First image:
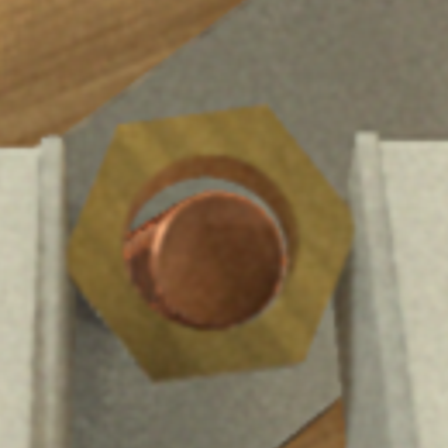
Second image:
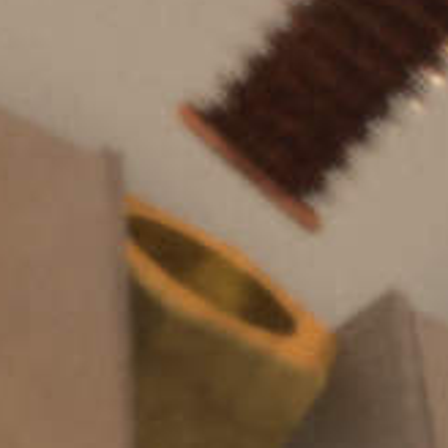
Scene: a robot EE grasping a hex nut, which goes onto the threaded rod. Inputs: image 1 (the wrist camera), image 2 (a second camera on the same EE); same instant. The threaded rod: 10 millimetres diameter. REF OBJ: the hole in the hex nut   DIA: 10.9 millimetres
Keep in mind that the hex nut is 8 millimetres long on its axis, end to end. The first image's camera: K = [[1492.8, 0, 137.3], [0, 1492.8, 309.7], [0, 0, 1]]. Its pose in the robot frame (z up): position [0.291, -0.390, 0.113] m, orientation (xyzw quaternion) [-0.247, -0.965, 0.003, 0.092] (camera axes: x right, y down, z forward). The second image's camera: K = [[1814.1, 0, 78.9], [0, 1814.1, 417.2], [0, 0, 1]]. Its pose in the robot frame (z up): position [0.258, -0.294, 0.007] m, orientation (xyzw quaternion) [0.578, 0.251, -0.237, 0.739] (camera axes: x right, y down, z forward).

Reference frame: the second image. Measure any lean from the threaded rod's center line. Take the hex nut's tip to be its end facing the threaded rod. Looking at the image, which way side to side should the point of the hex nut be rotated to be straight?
Right

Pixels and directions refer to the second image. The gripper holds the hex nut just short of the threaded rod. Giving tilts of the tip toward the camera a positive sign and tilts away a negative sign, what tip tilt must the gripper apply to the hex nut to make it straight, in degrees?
-7°

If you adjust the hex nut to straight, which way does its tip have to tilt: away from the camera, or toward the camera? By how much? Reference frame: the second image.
Away from the camera, 7 degrees

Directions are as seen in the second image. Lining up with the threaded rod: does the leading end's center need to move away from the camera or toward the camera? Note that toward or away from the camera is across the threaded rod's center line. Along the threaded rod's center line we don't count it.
Toward

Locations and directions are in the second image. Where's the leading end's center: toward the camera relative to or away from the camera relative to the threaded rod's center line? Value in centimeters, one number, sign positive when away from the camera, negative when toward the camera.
0.09

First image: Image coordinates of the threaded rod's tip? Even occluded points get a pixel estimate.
(220, 259)

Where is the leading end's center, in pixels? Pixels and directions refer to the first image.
(205, 258)

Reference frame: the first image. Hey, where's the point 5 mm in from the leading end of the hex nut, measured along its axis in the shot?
(208, 249)

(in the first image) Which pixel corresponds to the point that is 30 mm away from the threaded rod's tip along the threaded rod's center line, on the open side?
(356, 208)

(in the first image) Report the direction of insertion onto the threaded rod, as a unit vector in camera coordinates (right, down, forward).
[-0.18, 0.05, 0.98]

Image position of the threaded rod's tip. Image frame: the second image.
(243, 173)

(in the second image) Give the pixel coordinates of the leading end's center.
(210, 274)

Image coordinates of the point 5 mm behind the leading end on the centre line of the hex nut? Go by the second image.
(158, 352)

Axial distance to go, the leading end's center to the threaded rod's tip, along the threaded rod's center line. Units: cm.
0.50 cm

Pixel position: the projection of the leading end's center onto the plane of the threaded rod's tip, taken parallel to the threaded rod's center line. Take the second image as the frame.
(275, 200)

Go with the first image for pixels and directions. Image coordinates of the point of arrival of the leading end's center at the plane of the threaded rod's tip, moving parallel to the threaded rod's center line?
(189, 264)

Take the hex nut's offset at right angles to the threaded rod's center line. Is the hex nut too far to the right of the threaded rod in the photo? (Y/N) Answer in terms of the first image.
N

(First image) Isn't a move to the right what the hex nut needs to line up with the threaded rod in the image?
Yes
